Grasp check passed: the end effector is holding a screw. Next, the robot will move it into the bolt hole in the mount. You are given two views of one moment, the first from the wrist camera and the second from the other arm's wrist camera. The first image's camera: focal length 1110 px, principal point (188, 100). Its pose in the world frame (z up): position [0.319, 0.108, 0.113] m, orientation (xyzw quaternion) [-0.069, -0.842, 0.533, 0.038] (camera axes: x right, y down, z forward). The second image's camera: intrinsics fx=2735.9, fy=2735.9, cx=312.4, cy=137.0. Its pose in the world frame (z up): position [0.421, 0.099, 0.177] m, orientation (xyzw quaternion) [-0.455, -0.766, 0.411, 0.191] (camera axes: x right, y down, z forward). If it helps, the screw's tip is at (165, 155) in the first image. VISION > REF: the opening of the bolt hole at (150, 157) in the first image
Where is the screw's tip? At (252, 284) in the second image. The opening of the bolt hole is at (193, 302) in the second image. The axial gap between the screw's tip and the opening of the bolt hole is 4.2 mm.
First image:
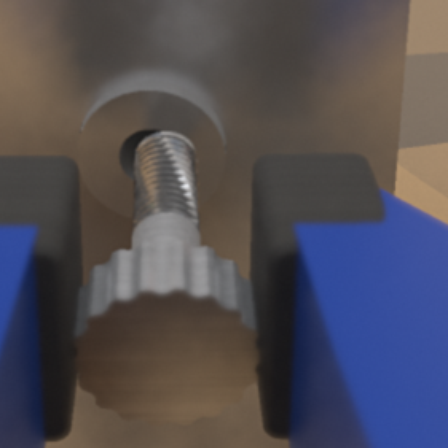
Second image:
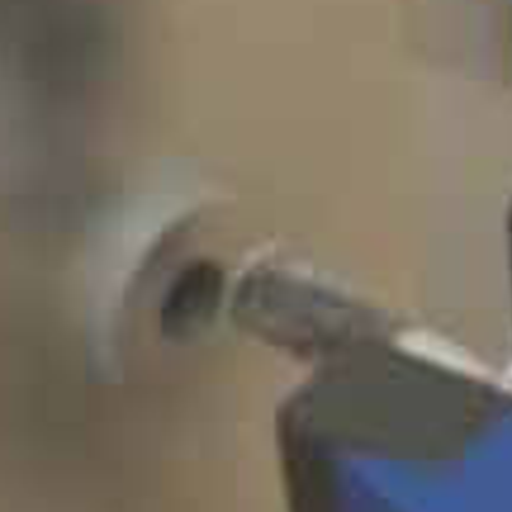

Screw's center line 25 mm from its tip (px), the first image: (166, 341)
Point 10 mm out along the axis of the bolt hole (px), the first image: (143, 209)
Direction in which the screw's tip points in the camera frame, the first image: [-0.02, -0.53, 0.85]
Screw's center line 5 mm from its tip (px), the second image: (311, 317)
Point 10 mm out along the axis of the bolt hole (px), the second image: (302, 361)
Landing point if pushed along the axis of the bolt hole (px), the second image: (207, 260)
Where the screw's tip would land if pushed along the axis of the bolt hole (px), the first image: (168, 135)
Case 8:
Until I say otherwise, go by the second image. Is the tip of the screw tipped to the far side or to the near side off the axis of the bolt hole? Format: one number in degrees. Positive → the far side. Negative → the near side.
-7
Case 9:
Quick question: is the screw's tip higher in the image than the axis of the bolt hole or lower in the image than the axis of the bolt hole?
Higher
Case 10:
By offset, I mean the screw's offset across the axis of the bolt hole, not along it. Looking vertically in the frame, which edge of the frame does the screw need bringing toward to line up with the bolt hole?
The bottom edge
